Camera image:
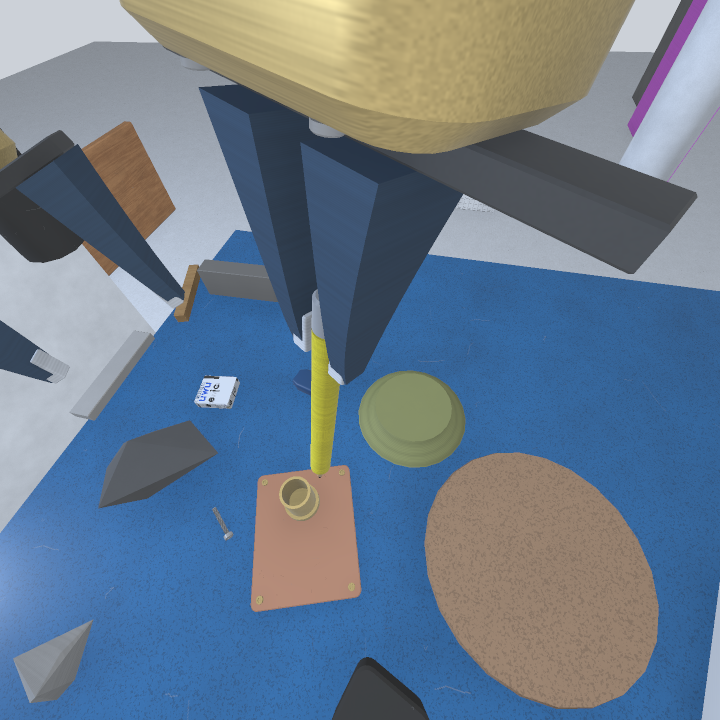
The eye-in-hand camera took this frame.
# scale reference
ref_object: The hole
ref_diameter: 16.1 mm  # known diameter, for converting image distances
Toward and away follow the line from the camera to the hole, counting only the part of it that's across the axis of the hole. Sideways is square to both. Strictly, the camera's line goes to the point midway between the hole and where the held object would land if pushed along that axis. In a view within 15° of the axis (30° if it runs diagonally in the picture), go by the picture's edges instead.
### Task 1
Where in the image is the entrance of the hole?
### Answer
x=294, y=492
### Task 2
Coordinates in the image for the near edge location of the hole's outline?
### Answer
x=301, y=503
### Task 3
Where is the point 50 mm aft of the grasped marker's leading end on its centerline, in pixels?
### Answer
x=322, y=439
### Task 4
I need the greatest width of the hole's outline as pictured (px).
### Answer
28 px
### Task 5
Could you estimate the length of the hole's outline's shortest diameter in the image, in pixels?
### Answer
25 px
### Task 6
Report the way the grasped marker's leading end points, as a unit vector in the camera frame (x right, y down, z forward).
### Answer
[-0.11, 0.64, 0.76]
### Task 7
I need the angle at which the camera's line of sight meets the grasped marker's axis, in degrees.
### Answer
20.8°
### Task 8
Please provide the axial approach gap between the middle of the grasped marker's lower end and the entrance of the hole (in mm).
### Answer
8 mm
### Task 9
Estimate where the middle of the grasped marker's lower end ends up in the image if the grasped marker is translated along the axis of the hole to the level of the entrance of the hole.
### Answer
x=321, y=480
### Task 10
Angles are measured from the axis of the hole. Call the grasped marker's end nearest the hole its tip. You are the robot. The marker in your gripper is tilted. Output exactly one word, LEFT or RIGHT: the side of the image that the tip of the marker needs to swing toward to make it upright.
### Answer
RIGHT
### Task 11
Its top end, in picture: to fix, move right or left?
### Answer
left
